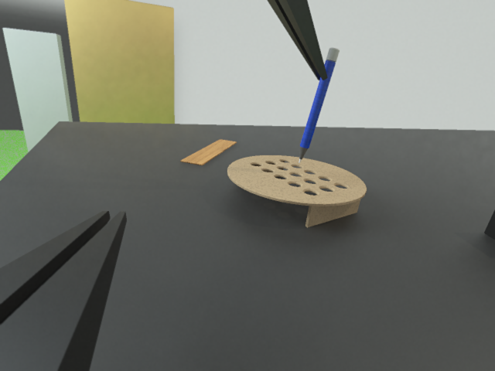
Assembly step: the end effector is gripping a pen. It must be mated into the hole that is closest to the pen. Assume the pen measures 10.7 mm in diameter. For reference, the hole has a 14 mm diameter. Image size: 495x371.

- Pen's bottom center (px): (299, 162)
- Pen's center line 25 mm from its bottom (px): (305, 142)
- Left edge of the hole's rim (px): (290, 173)
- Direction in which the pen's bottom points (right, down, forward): [-0.22, 0.89, 0.39]
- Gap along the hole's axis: 1.36 cm
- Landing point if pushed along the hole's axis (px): (297, 173)
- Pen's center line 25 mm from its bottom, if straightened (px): (302, 141)

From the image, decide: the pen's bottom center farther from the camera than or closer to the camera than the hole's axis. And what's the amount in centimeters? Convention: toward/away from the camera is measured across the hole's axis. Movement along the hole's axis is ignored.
Can't tell exactly from this view: somewhere between 0.50 cm closer and 1.10 cm farther. A closer look or another angle would help.

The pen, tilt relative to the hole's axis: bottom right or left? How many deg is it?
7 deg left

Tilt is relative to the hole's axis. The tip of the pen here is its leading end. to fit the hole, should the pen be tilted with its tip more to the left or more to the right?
right
